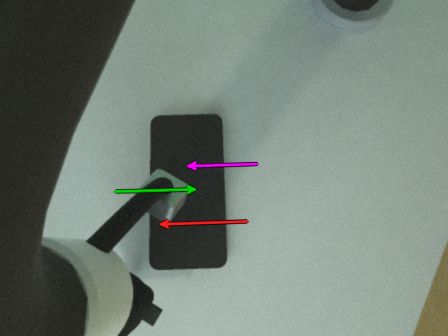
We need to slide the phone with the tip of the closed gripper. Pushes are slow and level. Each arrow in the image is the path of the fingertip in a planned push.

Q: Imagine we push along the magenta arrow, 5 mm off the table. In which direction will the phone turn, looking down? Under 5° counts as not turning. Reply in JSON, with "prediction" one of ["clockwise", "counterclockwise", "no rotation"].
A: {"prediction": "counterclockwise"}
